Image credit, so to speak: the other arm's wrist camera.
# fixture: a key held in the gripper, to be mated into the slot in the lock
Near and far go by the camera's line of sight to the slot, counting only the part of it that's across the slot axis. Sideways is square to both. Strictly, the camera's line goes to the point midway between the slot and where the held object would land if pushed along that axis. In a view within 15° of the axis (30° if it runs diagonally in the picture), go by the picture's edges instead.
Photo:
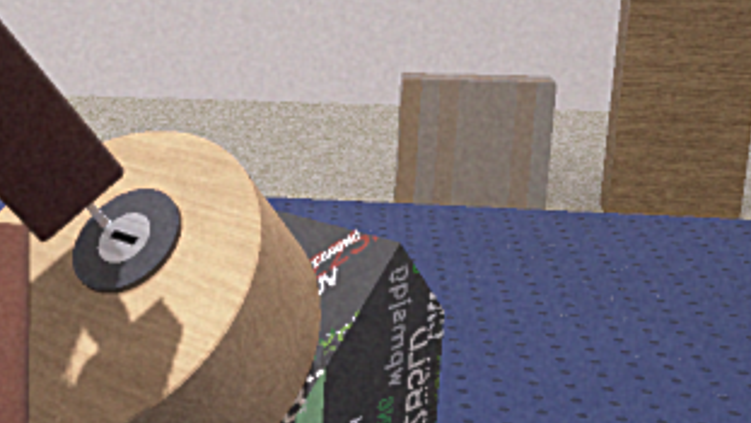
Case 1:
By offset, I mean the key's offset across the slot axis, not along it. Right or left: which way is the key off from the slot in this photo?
It's off to the left.
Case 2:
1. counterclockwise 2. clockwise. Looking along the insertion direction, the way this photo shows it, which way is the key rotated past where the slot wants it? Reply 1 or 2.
2
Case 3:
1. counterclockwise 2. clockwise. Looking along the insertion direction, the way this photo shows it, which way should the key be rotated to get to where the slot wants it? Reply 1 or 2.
1
